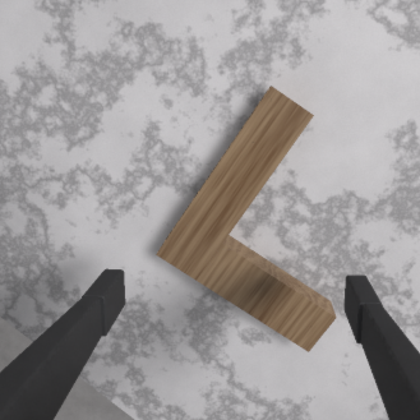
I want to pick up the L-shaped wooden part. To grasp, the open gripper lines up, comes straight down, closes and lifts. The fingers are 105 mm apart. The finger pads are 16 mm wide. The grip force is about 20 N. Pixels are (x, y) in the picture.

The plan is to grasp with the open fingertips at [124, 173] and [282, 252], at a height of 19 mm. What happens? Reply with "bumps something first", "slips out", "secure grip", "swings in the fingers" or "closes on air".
closes on air
